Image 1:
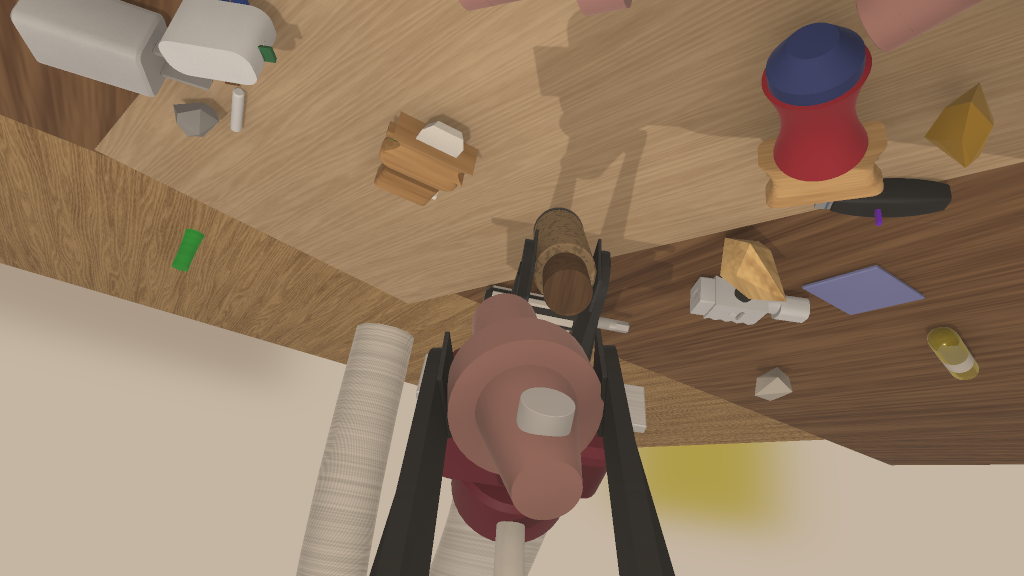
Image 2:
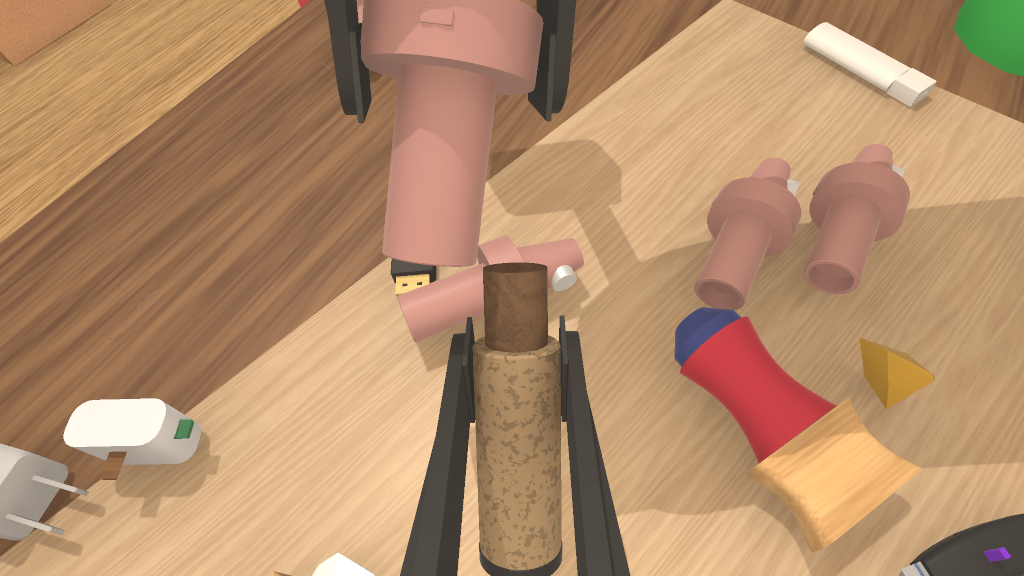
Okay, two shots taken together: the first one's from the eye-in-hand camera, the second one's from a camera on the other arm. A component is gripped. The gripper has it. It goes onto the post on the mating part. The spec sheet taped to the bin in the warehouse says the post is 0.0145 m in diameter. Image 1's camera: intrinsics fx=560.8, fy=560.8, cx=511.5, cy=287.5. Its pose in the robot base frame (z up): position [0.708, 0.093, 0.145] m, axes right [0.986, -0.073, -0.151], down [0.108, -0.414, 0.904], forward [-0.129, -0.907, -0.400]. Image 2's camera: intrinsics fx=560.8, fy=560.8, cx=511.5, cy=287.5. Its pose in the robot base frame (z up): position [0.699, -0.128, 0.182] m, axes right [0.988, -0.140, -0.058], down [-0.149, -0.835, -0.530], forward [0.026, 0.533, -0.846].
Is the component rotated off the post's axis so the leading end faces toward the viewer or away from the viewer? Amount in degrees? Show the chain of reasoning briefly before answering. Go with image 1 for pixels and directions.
Leading end at x=504, y=323
50 mm back along its center line: x=528, y=417
If it were straight, that would be at x=492, y=419
The difference has a component of 0.2 px toward the viewer
At about 4.13 px/mm, that's 0.2 / 4.13 = 0.0 mm
Its back end leans asin(0.0 / 50) = 0° that way
Answer: 0°
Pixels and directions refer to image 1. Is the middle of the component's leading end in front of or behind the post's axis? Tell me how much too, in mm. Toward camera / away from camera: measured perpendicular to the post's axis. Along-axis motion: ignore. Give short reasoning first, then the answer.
Image 1: leading end at x=504, y=323, post at x=568, y=292
Image 2: leading end at x=429, y=258, post at x=515, y=267
Let g be the gap along the axis, d the offset away from image 1's camera, and s the offset to the right in image 1
s ≈ -18.7 mm
In image 1 it looks 6.0 mm out along the axis: 0.35 g + 0.92 d + 0.15 s = 6.0
In image 2 it looks 2.2 mm out along the axis: 0.99 g - 0.16 d + 0.02 s = 2.2
Solving: g = 3.9 mm, d = 8.1 mm
Answer: Behind, 8.1 mm
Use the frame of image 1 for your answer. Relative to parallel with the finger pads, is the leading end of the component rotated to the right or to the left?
Left
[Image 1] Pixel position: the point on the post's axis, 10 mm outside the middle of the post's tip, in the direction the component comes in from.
x=570, y=305
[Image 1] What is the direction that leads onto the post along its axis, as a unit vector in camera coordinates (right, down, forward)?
[0.04, -0.34, 0.94]
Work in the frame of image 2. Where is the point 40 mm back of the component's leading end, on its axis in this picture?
x=451, y=53
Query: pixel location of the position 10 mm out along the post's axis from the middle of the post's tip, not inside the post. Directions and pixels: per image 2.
x=514, y=222
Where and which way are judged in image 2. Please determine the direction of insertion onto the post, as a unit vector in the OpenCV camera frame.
[0.02, 0.98, 0.20]
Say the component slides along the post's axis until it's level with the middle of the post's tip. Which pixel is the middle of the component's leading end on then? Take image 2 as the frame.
x=430, y=277
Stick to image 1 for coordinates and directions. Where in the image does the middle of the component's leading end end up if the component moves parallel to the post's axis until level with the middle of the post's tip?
x=504, y=318
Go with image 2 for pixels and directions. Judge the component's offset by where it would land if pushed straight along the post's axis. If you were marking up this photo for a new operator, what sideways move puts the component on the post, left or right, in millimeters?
Right, 18.1 mm
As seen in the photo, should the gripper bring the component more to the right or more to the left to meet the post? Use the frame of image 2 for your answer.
It should bring it more to the right.
